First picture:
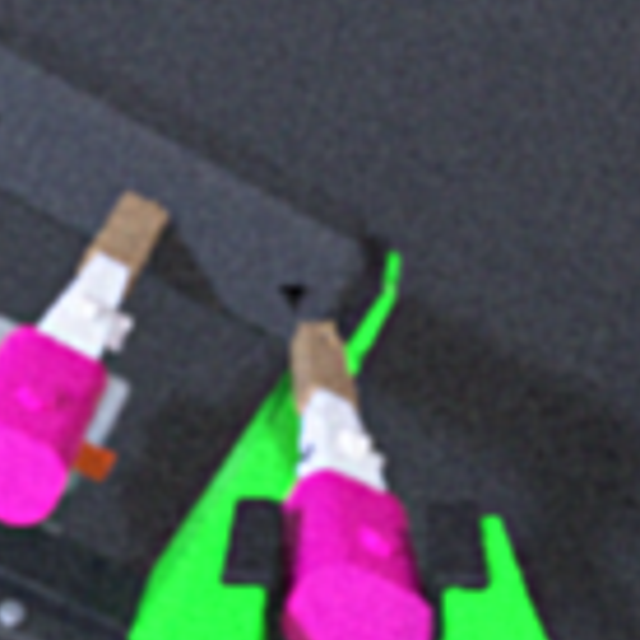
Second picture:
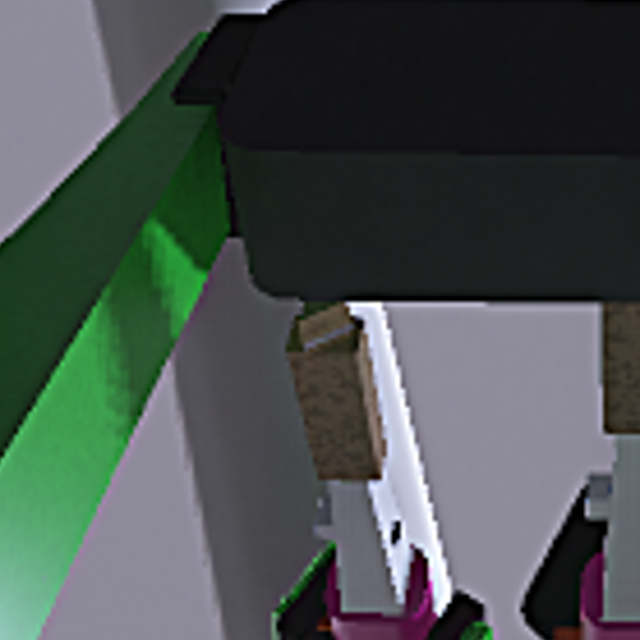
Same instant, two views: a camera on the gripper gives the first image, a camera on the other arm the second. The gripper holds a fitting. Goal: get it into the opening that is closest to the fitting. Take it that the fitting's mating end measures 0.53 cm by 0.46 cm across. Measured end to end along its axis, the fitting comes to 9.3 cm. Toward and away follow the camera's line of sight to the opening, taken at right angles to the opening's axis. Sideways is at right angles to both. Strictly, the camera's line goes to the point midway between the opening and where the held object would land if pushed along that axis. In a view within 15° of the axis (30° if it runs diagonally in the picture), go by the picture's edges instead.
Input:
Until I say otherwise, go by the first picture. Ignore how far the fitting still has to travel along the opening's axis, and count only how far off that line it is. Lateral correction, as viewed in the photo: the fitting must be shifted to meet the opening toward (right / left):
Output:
Left
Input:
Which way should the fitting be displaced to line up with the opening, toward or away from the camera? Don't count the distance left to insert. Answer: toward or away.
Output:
toward
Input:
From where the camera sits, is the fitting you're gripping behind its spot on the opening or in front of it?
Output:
Behind
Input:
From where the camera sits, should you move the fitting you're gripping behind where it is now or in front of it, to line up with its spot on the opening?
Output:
In front
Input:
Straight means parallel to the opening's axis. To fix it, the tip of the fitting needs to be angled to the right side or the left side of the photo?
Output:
It needs to be angled to the right side.
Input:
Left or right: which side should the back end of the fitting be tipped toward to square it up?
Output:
Left
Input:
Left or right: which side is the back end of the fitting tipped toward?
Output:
Right
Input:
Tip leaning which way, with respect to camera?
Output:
Away from the camera.
